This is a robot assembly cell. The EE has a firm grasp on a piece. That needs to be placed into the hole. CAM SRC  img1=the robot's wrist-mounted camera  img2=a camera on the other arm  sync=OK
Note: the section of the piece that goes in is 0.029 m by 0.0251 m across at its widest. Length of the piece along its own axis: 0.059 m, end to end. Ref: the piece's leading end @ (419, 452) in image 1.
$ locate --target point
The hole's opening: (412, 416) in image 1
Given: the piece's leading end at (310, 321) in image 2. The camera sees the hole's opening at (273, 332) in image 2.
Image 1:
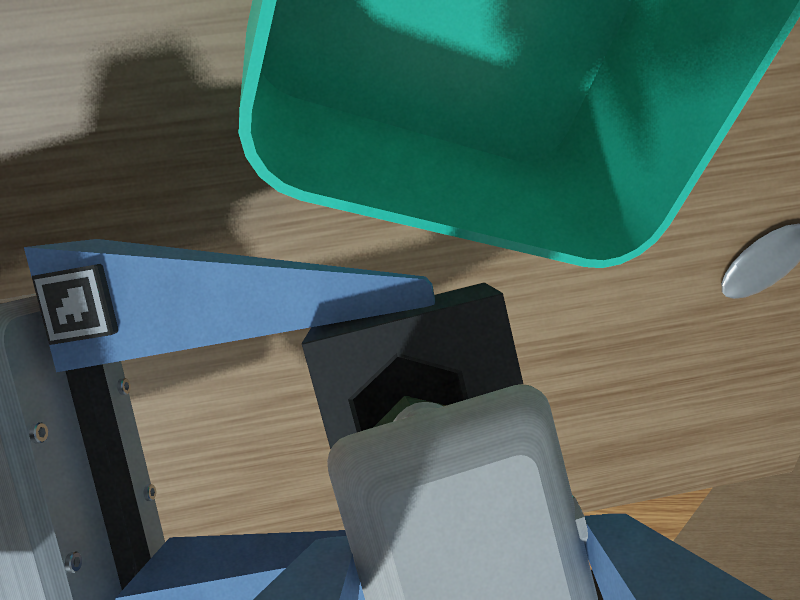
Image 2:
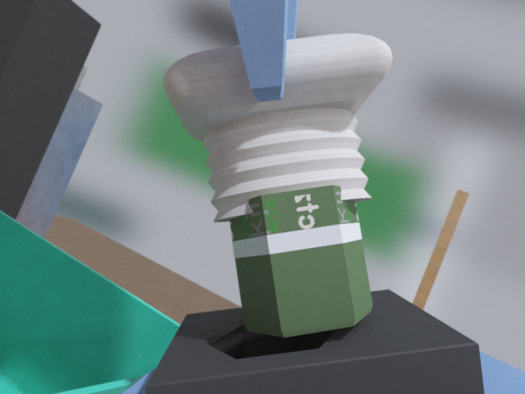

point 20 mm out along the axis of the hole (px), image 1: (418, 445)
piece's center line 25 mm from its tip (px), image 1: (439, 490)
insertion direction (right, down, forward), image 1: [-0.04, -0.13, 0.99]
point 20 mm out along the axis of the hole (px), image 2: (263, 242)
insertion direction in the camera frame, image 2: [0.11, 0.99, 0.00]
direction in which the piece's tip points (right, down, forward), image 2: [0.15, 0.98, -0.10]
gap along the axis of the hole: 1.6 mm
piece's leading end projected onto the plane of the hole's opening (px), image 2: (310, 328)
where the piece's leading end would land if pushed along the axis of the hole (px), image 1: (419, 450)
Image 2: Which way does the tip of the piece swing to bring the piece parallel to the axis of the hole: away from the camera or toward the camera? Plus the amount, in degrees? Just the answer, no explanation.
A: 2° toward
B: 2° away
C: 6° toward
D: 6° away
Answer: D
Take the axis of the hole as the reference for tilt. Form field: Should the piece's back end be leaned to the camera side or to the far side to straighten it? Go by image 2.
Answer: The back end should be leaned 6° to the camera side.
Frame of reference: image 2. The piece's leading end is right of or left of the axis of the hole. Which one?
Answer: right
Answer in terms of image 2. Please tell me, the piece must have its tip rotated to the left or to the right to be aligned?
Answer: To the left.
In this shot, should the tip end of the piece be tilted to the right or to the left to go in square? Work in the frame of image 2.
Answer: It should be tilted to the left.
